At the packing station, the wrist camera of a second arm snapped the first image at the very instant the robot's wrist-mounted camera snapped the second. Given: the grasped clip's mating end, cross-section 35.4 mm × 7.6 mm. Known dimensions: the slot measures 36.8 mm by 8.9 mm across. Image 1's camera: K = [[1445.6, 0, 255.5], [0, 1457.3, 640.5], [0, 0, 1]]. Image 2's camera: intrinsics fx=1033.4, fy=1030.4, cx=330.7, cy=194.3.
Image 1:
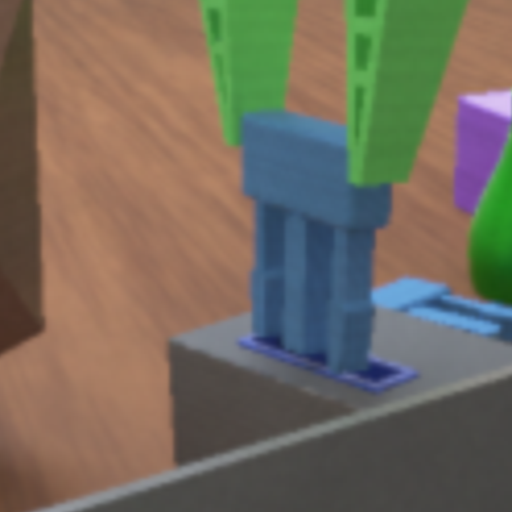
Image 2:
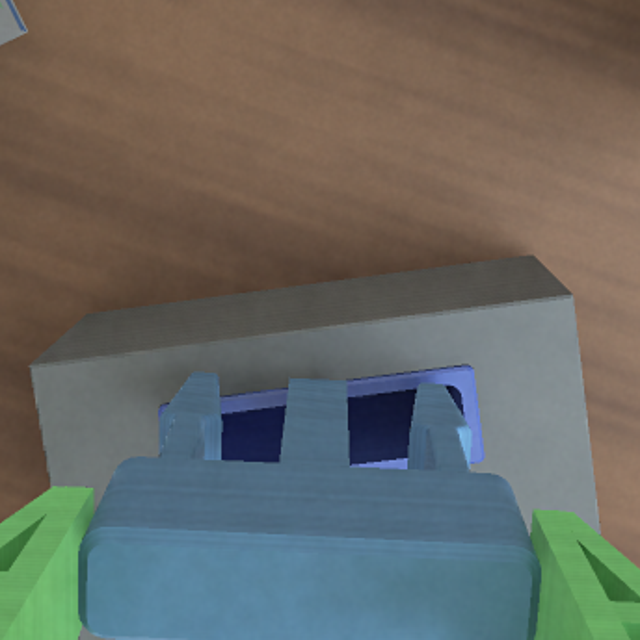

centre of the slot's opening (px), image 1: (324, 355)
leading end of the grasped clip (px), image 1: (308, 350)
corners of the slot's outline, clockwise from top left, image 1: (247, 339), (278, 329), (407, 371), (375, 383)
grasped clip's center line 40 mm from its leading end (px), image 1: (315, 140)
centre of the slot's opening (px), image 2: (321, 435)
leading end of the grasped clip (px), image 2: (316, 406)
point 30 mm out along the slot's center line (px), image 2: (311, 539)
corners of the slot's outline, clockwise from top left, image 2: (173, 419), (460, 383), (468, 450), (184, 486)
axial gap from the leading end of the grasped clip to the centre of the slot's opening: 2 mm
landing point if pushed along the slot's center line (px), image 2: (317, 401)
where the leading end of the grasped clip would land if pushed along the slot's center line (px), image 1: (308, 360)
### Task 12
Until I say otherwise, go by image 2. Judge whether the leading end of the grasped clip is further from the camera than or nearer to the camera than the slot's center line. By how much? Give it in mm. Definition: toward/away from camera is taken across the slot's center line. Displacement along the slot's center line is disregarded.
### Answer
nearer, 4 mm
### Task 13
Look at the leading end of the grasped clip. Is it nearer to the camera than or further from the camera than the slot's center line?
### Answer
nearer
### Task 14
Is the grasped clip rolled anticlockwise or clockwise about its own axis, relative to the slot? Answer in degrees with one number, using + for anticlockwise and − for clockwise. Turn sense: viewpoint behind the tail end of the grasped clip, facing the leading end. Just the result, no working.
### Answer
-11
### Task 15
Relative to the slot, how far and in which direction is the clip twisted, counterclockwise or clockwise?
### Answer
It's twisted 11° clockwise.
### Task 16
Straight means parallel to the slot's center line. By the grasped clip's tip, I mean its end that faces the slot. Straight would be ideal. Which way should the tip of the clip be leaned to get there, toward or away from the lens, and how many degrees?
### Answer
Away from the lens, 4°
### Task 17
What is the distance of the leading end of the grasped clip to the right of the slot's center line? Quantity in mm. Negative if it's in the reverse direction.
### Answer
-1
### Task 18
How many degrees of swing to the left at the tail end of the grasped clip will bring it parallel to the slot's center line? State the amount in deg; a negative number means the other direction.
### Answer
1
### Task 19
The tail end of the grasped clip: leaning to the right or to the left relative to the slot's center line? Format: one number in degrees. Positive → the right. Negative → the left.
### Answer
1
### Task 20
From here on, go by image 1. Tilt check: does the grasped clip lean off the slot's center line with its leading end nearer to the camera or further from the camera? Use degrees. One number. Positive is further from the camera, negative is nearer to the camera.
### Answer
-3
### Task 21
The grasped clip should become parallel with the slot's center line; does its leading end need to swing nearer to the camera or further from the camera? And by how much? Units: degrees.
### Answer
further, 3°
